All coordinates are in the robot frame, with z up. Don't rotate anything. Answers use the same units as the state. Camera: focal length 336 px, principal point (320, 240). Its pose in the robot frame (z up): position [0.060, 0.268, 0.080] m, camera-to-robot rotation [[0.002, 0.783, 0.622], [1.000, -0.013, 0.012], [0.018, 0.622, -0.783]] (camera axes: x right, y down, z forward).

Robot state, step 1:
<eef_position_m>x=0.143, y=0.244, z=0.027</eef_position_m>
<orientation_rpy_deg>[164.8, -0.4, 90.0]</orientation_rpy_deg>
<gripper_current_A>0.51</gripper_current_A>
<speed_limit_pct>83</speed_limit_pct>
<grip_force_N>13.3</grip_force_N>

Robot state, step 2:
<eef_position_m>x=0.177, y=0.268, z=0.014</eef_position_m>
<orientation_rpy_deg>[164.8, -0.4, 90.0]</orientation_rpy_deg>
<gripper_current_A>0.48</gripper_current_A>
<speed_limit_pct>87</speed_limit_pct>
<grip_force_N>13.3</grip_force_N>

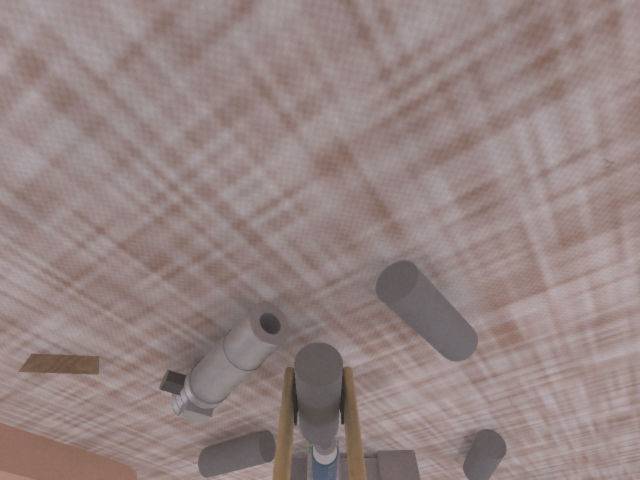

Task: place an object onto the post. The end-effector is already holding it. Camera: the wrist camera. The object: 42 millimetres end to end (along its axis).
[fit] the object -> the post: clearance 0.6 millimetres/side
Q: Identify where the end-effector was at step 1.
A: x=0.143, y=0.244, z=0.027

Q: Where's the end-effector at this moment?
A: x=0.177, y=0.268, z=0.014

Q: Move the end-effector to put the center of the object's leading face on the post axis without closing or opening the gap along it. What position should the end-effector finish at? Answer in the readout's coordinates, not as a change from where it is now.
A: x=0.177, y=0.270, z=0.015
